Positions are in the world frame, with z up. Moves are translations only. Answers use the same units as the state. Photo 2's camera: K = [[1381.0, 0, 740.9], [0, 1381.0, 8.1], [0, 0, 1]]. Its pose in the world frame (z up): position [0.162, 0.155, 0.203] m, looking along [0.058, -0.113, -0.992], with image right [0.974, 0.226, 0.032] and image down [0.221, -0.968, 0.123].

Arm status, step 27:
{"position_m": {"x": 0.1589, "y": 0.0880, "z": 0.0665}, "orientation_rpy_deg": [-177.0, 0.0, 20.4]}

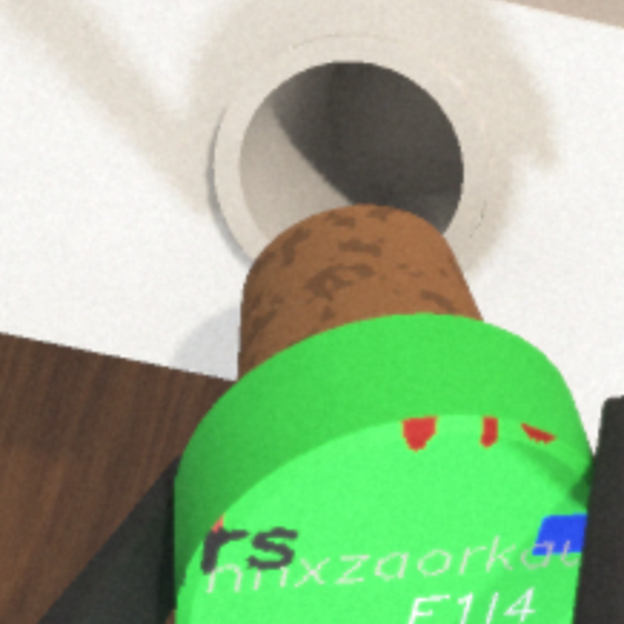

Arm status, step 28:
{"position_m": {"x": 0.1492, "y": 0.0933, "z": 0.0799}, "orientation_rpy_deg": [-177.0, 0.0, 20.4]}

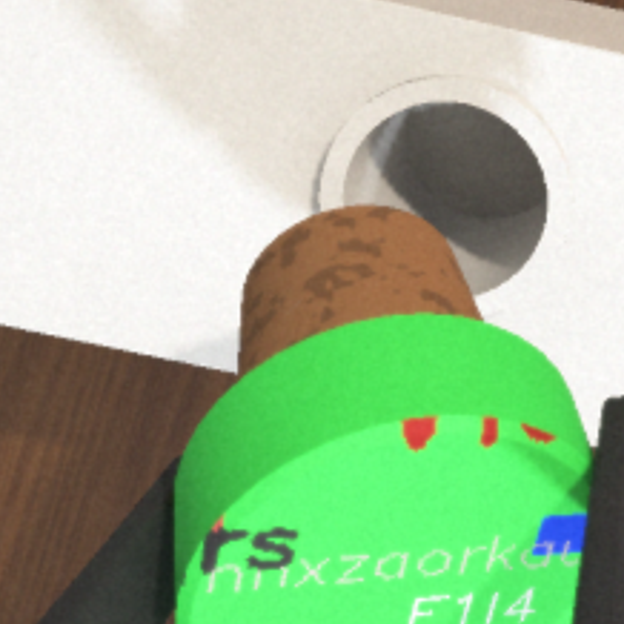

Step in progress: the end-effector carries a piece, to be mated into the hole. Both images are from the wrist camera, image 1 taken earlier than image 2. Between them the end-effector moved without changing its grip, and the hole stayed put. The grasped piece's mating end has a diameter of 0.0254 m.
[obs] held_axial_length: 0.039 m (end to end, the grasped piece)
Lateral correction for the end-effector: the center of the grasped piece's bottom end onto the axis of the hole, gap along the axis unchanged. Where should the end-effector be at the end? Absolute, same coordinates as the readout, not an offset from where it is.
{"x": 0.1532, "y": 0.0961, "z": 0.0799}

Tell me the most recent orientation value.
[-177.0, 0.0, 20.4]

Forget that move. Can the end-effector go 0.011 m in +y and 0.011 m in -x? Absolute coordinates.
{"x": 0.1382, "y": 0.1043, "z": 0.0799}
